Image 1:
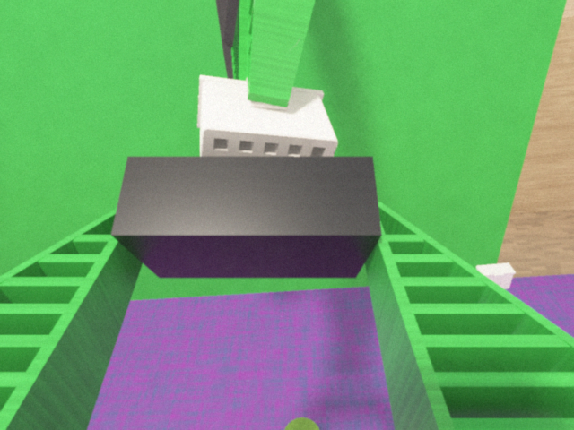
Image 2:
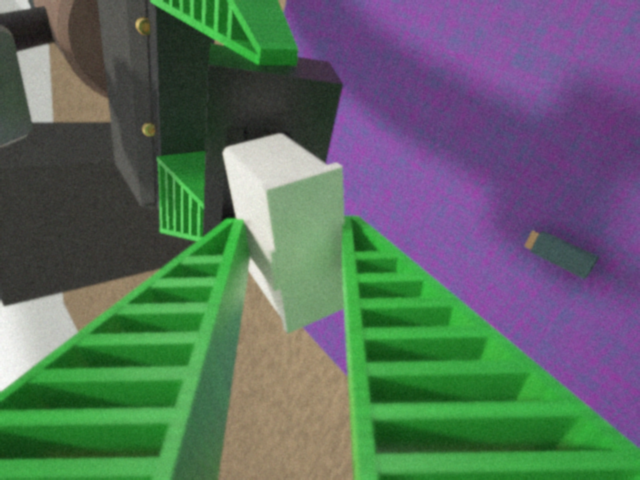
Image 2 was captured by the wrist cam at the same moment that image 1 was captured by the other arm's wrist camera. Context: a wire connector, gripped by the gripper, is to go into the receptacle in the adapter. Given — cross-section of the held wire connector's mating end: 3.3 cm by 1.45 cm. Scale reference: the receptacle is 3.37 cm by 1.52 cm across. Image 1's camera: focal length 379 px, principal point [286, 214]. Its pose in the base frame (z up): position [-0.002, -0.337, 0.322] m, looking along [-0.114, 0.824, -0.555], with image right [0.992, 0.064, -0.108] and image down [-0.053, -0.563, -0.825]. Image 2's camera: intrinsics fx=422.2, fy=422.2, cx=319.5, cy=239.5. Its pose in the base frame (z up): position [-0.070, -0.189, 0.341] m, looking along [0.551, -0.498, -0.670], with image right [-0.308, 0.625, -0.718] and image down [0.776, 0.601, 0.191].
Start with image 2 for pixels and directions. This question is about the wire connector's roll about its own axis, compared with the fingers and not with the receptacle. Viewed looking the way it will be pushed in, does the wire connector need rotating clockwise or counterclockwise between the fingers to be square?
clockwise
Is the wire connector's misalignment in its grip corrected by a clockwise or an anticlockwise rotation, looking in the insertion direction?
Clockwise
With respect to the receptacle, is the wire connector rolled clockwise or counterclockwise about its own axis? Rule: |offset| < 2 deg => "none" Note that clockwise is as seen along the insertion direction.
Counterclockwise
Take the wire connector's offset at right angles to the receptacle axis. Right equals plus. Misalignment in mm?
2.2 mm
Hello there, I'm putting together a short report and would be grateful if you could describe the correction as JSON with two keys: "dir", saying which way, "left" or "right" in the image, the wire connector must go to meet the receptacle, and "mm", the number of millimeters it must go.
{"dir": "left", "mm": 2.2}
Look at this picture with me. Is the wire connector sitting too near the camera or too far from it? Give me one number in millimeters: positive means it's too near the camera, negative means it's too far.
+1.2 mm
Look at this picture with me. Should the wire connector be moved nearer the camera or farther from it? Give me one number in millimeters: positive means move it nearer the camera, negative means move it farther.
-1.2 mm
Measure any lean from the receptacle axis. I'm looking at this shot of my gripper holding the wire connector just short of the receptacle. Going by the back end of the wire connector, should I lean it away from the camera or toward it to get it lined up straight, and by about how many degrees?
Away from the camera, 5°
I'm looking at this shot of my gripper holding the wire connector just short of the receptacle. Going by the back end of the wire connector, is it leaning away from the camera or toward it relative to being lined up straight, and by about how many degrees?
Toward the camera, 5°
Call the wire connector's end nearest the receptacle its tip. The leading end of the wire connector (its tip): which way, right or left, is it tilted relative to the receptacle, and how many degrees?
Left, 19°
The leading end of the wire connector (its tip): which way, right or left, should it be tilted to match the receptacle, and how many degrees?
Right, 19°
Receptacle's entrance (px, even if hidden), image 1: [274, 185]
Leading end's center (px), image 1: [268, 158]
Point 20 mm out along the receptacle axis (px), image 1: [275, 117]
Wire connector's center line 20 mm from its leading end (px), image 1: [260, 114]
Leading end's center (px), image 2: [264, 206]
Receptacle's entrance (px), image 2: [254, 191]
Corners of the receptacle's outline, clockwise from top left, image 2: [227, 125], [293, 132], [275, 244], [220, 242]
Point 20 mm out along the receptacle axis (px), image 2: [258, 239]
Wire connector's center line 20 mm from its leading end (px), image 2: [303, 247]
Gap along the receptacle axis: 8.8 mm
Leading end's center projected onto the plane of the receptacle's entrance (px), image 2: [262, 186]
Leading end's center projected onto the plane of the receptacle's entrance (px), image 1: [268, 189]
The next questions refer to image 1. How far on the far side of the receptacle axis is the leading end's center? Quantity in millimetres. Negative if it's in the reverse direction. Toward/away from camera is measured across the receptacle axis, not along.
2.0
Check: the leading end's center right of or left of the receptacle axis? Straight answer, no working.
Left
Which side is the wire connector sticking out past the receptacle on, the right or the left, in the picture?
left
